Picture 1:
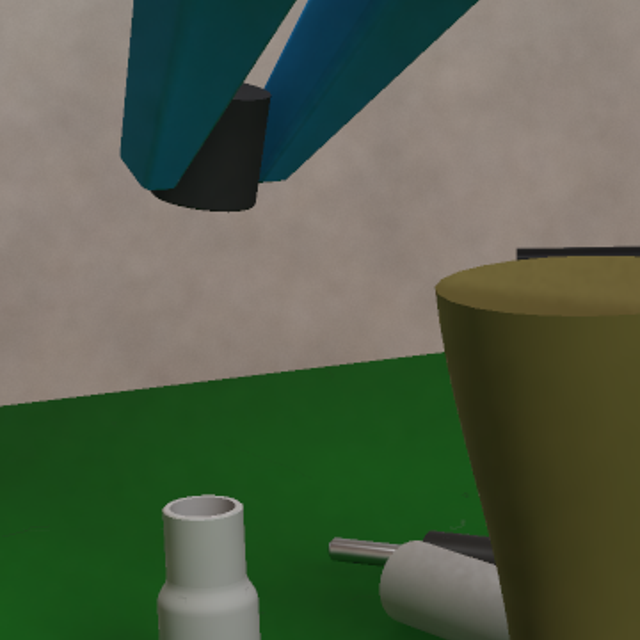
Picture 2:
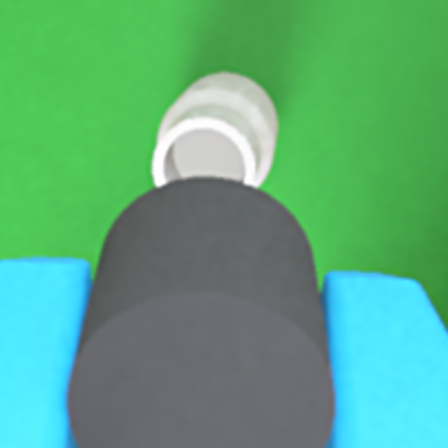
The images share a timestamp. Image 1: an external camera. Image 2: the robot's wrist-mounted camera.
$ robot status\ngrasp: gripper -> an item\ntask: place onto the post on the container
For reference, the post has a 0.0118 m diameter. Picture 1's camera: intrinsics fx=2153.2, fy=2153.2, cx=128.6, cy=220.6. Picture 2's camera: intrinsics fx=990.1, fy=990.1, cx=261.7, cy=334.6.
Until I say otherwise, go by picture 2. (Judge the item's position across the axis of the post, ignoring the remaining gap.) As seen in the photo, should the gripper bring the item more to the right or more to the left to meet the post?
It should bring it more to the left.
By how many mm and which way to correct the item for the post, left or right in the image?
4.8 mm left
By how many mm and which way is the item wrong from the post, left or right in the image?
4.8 mm right
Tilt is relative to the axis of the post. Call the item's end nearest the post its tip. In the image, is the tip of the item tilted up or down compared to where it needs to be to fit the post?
up
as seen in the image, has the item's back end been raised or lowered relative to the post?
it's been lowered.
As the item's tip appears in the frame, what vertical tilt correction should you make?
Tip tilted down
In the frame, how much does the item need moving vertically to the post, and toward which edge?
1.5 mm, toward the bottom edge
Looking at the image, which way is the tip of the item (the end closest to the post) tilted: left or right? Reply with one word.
left
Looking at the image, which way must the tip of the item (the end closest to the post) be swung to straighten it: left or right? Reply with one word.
right
